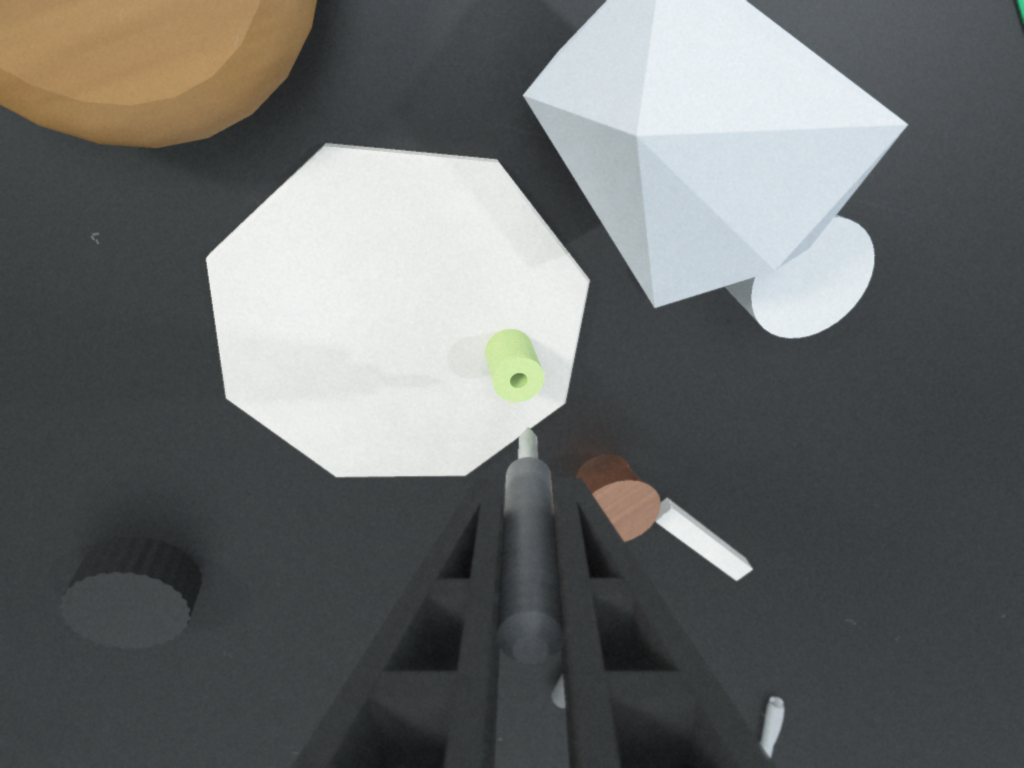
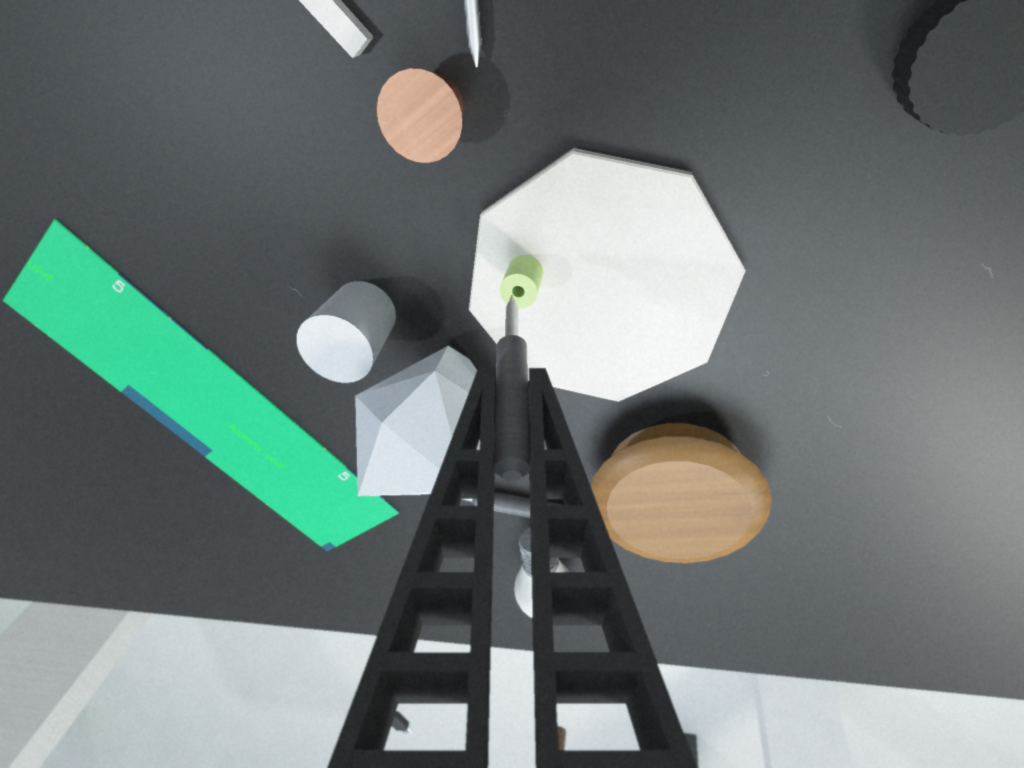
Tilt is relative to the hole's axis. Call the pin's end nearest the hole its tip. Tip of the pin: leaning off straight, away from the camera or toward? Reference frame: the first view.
Away

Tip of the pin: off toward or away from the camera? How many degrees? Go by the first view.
Away, 13.7°

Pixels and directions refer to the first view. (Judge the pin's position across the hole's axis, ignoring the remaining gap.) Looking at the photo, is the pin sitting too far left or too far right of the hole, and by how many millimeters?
Too far left, 1.3 mm

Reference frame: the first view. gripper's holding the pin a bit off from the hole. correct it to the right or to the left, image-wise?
to the right

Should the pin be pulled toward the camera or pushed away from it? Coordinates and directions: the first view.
pulled

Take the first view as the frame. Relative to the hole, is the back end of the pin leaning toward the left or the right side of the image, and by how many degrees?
Toward the left side, 6.8 degrees

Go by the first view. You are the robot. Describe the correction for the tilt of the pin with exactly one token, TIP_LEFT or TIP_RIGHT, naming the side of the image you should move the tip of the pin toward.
TIP_LEFT
